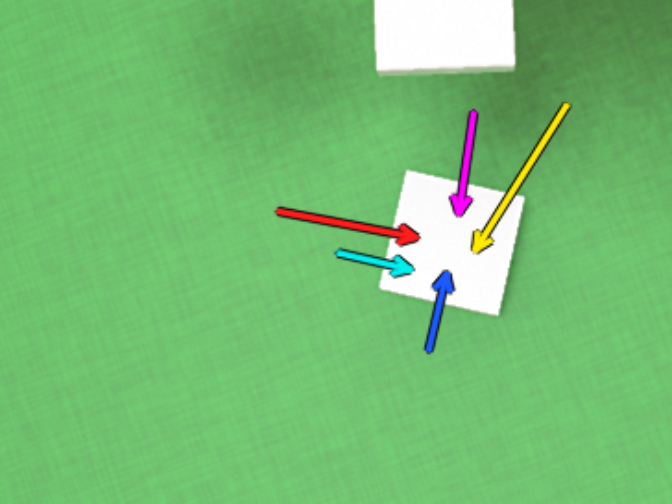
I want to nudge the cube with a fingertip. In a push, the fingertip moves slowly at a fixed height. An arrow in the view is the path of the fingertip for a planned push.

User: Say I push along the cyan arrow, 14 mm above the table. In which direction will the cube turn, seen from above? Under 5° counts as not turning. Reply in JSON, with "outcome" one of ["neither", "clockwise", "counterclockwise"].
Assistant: {"outcome": "counterclockwise"}
